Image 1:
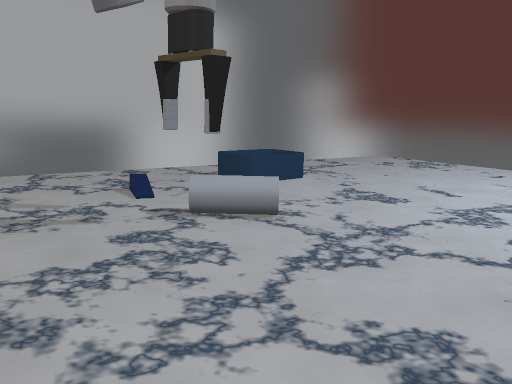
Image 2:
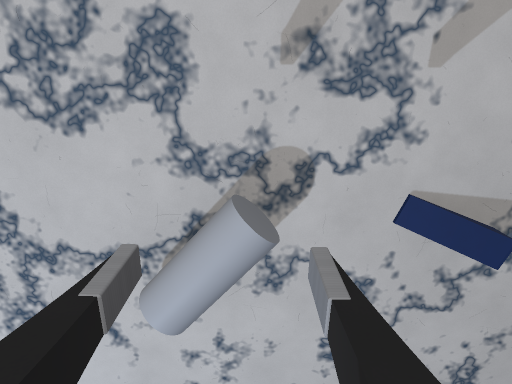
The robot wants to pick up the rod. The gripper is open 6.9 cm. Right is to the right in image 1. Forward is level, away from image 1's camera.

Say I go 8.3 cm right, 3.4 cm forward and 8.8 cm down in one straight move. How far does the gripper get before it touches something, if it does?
About 7.9 cm
